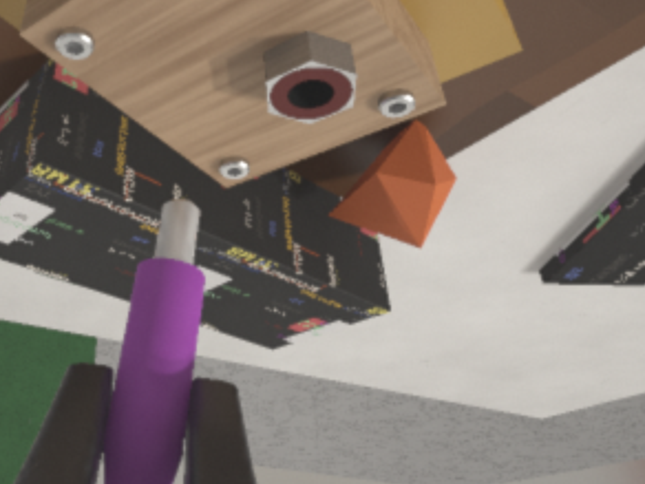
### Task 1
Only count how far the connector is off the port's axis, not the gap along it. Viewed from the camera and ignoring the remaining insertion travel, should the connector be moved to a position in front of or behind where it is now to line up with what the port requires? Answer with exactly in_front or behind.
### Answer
in_front
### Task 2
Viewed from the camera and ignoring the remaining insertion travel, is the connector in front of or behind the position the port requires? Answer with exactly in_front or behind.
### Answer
behind
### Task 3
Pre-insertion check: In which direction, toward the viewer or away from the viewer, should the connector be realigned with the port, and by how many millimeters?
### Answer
Toward the viewer, 13.3 mm
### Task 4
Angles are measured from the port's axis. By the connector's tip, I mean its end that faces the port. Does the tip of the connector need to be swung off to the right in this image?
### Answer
No.
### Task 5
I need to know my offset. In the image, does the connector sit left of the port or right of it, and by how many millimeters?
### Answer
Left of it, 18.8 mm
